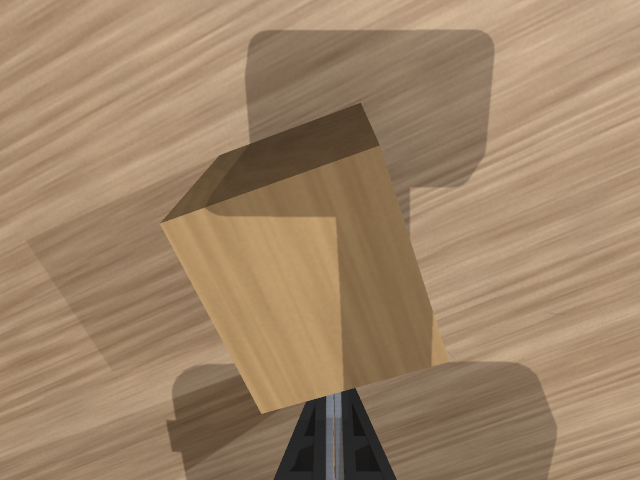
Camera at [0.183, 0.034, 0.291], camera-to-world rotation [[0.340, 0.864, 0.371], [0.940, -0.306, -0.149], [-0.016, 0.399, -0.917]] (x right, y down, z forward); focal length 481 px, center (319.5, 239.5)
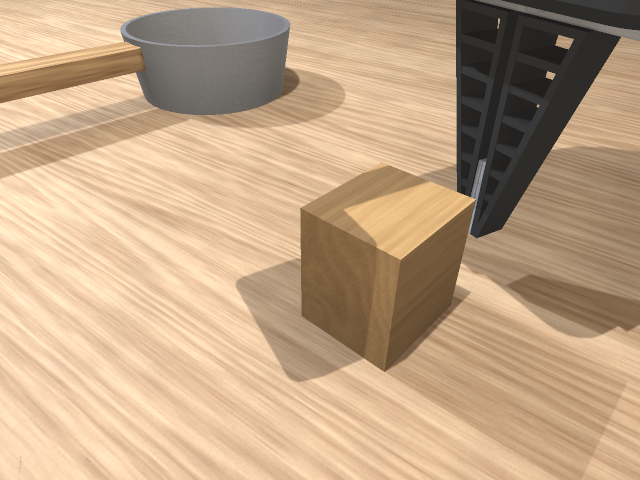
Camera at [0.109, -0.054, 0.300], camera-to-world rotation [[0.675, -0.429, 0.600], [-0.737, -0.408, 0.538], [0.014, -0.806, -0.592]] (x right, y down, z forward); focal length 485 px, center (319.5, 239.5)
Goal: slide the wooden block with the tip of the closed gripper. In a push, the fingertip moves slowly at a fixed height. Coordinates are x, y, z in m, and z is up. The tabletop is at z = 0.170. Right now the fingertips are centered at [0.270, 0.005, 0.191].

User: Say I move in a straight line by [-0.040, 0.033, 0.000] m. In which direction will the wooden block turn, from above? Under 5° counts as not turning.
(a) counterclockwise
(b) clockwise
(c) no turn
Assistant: a

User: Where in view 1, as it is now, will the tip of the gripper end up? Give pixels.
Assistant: [412, 237]

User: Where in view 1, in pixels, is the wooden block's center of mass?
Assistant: [316, 242]

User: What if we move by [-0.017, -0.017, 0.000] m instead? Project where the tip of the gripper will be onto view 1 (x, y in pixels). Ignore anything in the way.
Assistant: [250, 373]

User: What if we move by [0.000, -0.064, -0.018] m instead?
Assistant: [145, 415]

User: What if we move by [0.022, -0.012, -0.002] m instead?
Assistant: [319, 466]
